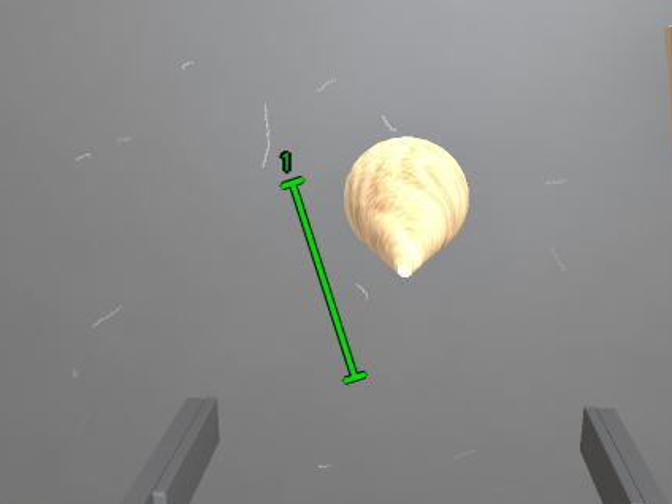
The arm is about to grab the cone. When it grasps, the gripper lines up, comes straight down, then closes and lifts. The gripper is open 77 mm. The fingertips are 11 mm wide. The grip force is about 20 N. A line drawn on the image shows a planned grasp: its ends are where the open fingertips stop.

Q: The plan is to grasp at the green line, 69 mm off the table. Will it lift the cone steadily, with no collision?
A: No.
